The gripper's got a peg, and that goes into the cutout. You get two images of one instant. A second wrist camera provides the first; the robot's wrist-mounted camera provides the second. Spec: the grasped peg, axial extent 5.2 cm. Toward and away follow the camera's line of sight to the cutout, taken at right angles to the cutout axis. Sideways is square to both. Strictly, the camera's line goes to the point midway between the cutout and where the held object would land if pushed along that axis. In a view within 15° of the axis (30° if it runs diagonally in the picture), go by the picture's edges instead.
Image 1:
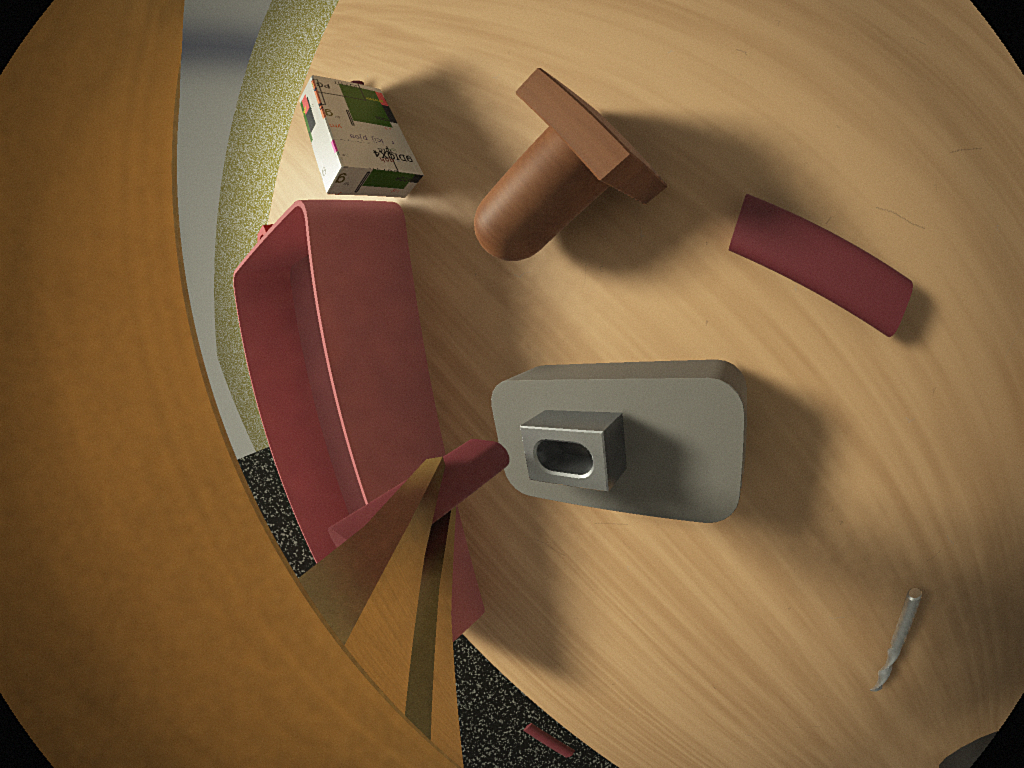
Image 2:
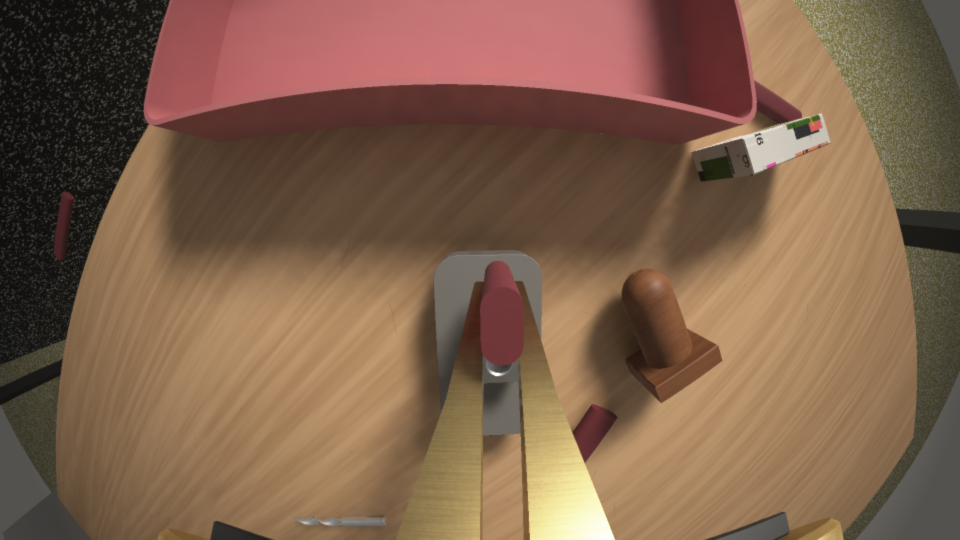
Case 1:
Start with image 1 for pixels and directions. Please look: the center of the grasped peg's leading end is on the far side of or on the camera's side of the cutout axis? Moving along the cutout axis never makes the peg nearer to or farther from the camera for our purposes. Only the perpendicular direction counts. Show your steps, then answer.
Image 1: leading end at (487, 453), cutout at (562, 458)
Image 2: leading end at (497, 285), cutout at (499, 352)
Let g be the gap along the axis, d the offset away from image 1's camera, and s the offset downward in image 1
s ≈ -13.9 mm
In image 1 it looks 16.1 mm out along the axis: 0.64 g + 0.76 d + 0.08 s = 16.1
In image 2 it looks -22.8 mm out along the axis: 0.36 g - 0.85 d + 0.37 s = -22.8
Solving: g = 1.5 mm, d = 21.4 mm
Answer: Far side
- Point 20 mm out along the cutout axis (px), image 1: (519, 495)
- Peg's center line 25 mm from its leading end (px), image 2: (499, 300)
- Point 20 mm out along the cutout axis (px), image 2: (504, 374)
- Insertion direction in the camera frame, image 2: [-0.03, -0.14, 0.99]
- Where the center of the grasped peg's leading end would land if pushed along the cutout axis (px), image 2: (497, 284)
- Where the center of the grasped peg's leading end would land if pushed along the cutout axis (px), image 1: (490, 451)
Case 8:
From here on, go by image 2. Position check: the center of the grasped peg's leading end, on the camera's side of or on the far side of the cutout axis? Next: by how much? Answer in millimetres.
24.8 mm to the camera's side
